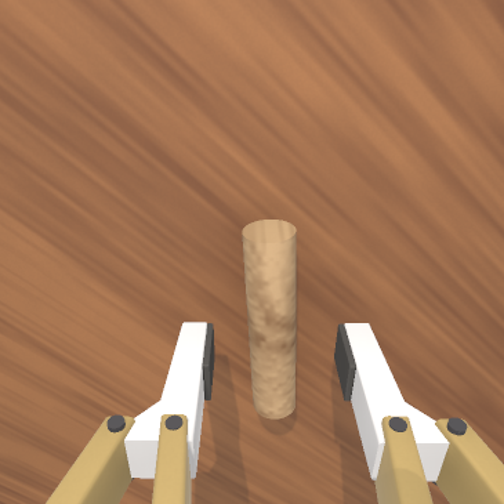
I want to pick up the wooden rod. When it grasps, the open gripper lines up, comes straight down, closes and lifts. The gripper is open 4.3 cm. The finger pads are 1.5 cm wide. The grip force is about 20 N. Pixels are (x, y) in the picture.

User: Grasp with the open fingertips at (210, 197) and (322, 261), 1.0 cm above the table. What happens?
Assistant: It slips out as the fingers close.
